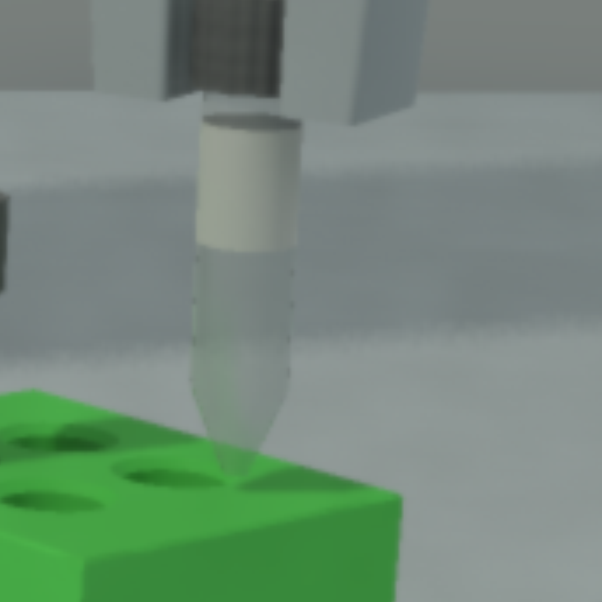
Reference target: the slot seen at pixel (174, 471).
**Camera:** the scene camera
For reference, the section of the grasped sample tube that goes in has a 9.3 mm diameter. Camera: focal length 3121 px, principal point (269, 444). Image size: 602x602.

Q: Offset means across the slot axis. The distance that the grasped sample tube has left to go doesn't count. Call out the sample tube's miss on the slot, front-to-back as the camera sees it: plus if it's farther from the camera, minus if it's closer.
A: -5.4 mm
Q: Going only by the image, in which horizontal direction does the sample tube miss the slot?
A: Rightward
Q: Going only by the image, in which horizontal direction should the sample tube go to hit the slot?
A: Leftward
